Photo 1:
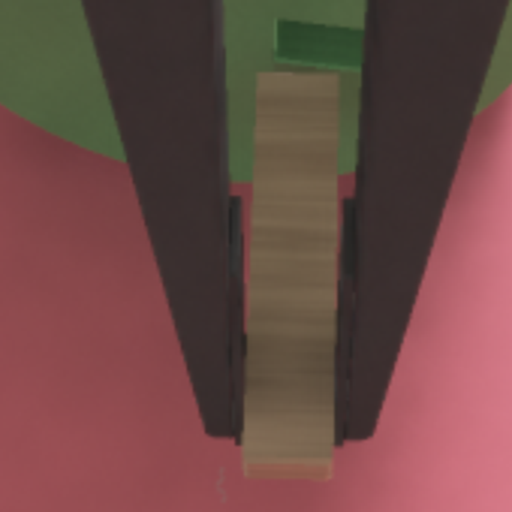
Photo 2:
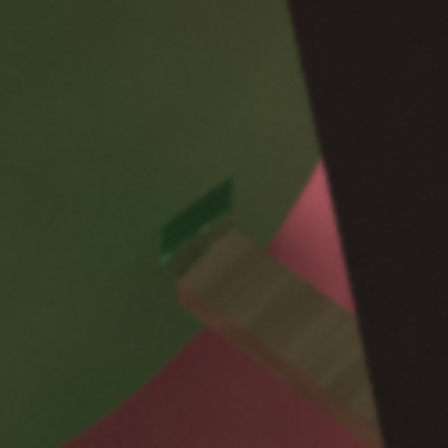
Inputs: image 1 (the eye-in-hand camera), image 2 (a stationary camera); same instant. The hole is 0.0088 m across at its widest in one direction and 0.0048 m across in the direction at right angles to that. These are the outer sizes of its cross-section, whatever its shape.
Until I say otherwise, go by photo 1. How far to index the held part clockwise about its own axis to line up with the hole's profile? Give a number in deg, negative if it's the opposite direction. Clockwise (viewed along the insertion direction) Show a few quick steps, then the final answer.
Across its tip, its midline runs from (262, 82) to (334, 84)
Matched to the hole, that would run from (262, 82) to (334, 85)
So it's rolled about 2° counterclockwise
Answer: 2

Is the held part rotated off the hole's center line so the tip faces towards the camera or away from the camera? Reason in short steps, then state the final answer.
Tip at (298, 83)
30 mm back along its center line: (290, 357)
If it were straight, that would be at (258, 344)
The difference has a component of 9.3 px away from the camera
At about 6.47 px/mm, that's 9.3 / 6.47 = 1.4 mm
Its back end leans asin(1.4 / 30) = 3° that way, so its tip points towards the camera
Answer: towards

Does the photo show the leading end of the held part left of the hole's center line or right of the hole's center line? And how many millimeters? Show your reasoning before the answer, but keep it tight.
Tip at (298, 83), hole at (322, 46)
Gap along the axis ≈ 2.5 mm
Pushed straight in, it lands at (301, 63)
Its miss has a component of 18.3 px left
Scale that way ≈ 10.47 px/mm
Offset = 18.3 / 10.47 = 1.7 mm
Answer: left, 1.7 mm

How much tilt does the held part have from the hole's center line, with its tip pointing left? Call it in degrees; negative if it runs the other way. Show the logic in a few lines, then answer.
Tip at (298, 83)
30 mm back along its center line: (290, 357)
If it were straight, that would be at (258, 344)
The difference has a component of 33.9 px right
At about 11.37 px/mm, that's 33.9 / 11.37 = 3.0 mm
Its back end leans asin(3.0 / 30) = 6° that way, so its tip points left
Answer: 6

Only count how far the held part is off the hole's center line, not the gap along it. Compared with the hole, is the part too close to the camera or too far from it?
Too far

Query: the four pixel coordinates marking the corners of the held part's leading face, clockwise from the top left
(262, 72), (334, 73), (333, 94), (262, 93)

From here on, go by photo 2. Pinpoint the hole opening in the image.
(197, 218)

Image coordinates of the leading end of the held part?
(201, 262)

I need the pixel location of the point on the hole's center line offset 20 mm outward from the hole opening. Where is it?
(354, 348)

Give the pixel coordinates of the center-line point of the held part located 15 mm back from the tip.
(327, 355)

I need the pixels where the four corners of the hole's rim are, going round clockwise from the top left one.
(162, 227), (232, 176), (231, 209), (162, 260)

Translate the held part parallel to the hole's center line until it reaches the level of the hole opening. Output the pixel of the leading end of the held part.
(182, 246)

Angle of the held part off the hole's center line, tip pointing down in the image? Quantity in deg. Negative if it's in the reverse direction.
3

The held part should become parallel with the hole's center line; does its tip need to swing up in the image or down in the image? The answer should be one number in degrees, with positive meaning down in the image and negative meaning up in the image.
-3
